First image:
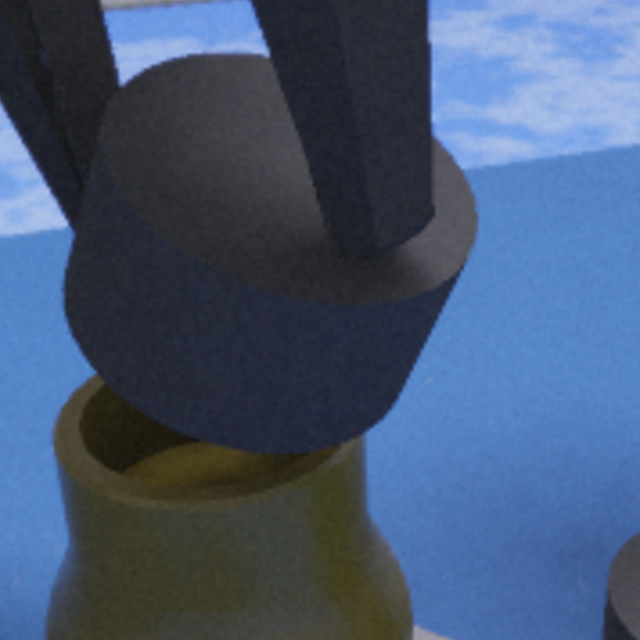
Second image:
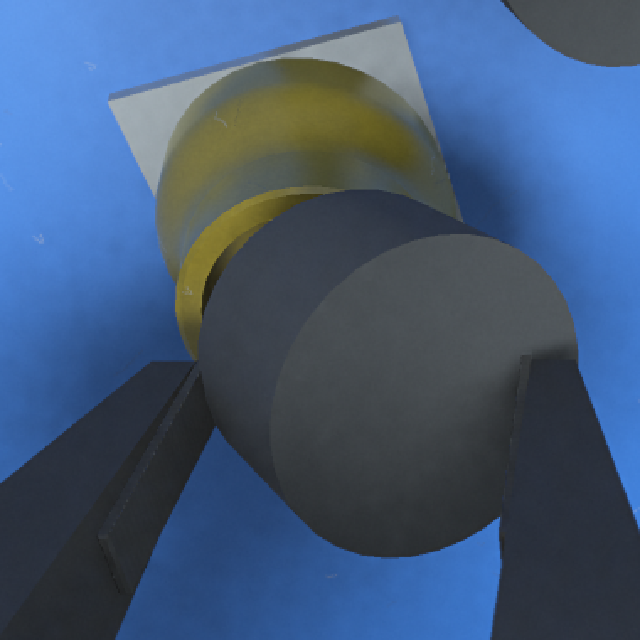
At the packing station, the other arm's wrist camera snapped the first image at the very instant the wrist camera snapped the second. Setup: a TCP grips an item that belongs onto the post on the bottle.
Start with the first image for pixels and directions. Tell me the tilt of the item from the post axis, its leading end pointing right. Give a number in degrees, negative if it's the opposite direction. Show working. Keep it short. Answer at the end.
Leading end at (238, 317)
20 mm back along its center line: (276, 212)
If it were straight, that would be at (227, 190)
The difference has a component of 46.3 px right
At about 7.39 px/mm, that's 46.3 / 7.39 = 6.3 mm
Its back end leans asin(6.3 / 20) = 18° that way, so its leading end points left
=> -18
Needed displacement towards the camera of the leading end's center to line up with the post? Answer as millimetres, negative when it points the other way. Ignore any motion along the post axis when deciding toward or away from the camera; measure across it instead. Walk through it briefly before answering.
The first image: leading end at (238, 317), post at (207, 412)
The second image: leading end at (354, 342), post at (318, 313)
Let g be the gap along the axis, d the offset away from the first image's camera, and s the offset to the right in the first image
s ≈ 5.8 mm
In the first image it looks 13.0 mm out along the axis: 0.84 g + 0.53 d - 0.01 s = 13.0
In the second image it looks 5.4 mm across the axis (right is positive): -0.82 d + 0.57 s = 5.4
Solving: g = 17.2 mm, d = -2.6 mm
=> -2.6
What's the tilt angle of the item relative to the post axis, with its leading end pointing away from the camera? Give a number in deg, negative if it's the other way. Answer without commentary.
16
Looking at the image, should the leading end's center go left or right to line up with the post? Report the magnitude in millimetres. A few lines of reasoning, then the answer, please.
Leading end at (238, 317), post at (207, 412)
Gap along the axis ≈ 17.0 mm
Pushed straight on, it lands at (246, 417)
Its miss has a component of 38.8 px right
Scale that way ≈ 6.68 px/mm
Offset = 38.8 / 6.68 = 5.8 mm
=> left, 5.8 mm
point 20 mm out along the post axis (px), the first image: (195, 295)
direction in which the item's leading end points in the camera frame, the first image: [-0.25, 0.70, 0.67]
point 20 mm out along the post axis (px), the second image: (321, 370)
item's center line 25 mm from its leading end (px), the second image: (429, 396)
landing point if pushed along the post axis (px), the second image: (348, 296)
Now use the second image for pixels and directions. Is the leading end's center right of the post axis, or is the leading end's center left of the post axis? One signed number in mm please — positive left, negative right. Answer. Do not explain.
-5.5
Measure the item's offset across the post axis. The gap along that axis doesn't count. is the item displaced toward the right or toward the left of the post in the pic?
toward the right
